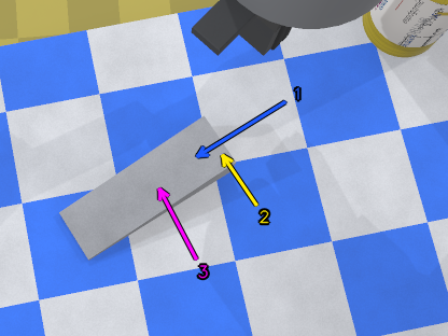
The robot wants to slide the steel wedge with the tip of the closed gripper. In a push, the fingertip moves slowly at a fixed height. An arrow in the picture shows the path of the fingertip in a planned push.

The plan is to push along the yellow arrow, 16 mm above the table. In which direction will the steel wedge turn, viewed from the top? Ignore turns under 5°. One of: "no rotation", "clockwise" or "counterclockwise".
counterclockwise
